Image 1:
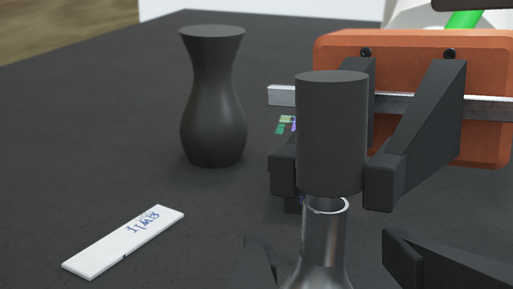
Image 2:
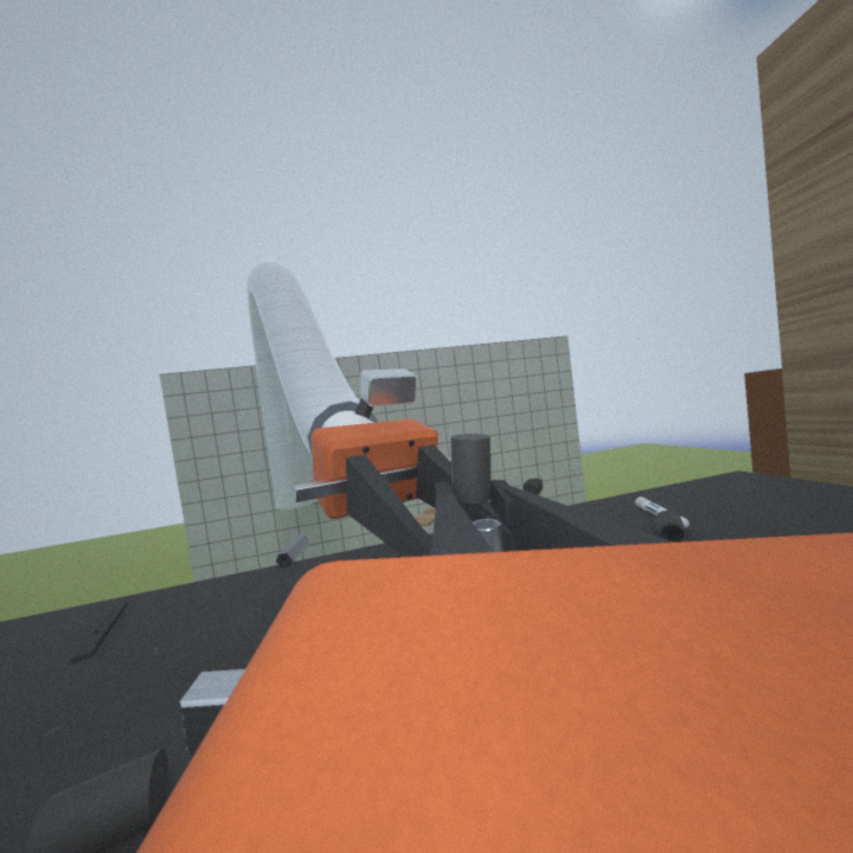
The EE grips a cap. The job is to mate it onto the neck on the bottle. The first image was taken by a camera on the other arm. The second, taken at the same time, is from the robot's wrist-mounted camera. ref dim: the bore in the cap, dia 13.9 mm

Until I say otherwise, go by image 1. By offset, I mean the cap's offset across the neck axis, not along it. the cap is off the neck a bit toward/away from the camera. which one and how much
toward, 8.9 mm

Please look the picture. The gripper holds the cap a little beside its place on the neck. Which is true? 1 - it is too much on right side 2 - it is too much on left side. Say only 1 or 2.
1

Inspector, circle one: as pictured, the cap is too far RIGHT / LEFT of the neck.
Right

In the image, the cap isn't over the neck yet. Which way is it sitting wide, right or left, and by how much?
Right, 0.8 mm

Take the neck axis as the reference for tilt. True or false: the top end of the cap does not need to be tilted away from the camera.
True

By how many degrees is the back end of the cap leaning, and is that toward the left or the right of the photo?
4°, toward the left.

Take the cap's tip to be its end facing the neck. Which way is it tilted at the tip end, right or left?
right

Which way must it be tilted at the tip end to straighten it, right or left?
left
